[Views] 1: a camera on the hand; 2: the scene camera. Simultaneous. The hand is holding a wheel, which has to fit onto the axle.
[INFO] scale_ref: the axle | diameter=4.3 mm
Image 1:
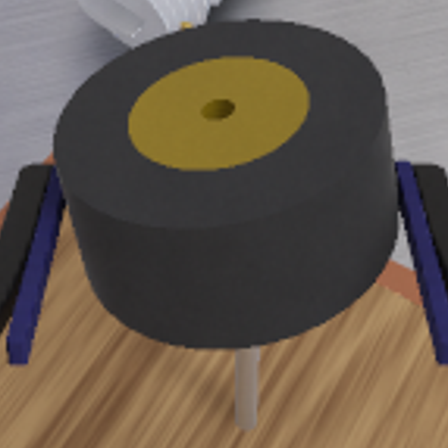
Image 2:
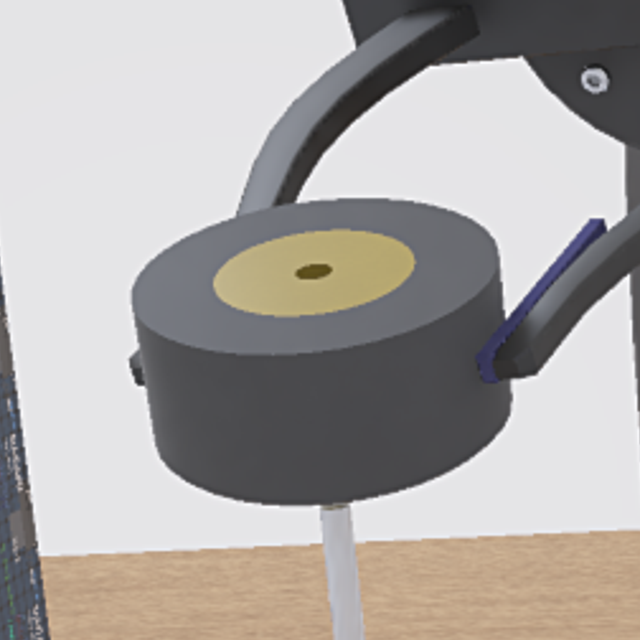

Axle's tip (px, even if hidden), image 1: x=249, y=266
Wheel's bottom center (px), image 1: x=241, y=225
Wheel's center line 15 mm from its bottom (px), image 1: x=225, y=147
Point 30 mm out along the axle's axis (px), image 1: x=251, y=153
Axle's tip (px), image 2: x=334, y=503
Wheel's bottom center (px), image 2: x=333, y=420
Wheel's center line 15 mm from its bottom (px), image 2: x=320, y=319
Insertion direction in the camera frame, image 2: [0.12, 0.97, 0.19]
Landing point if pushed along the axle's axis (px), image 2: x=342, y=504
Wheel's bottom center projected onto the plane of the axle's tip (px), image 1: x=240, y=265

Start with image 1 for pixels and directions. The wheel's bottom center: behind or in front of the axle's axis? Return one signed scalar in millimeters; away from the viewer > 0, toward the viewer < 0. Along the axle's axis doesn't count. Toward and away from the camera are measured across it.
0.1

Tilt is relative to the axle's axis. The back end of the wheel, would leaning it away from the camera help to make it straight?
No

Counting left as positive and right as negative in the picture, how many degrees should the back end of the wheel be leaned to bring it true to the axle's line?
-9°

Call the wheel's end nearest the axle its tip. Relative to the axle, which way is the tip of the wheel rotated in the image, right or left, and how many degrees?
Right, 9 degrees
